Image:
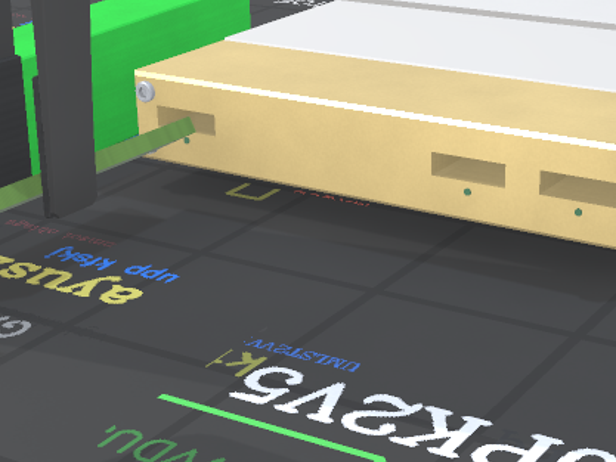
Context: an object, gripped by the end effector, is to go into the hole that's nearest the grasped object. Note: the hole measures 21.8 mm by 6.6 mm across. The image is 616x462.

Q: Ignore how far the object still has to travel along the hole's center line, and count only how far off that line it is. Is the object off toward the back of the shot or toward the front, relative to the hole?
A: Toward the front
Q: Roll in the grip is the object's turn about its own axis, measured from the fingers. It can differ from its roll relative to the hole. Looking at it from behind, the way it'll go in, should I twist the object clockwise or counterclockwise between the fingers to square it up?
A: clockwise
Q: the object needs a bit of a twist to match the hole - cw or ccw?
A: cw
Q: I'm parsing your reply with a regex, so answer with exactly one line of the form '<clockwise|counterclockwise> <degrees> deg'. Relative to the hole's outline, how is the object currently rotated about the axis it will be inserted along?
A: counterclockwise 27 deg
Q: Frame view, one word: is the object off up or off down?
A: down
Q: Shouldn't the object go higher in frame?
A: Yes
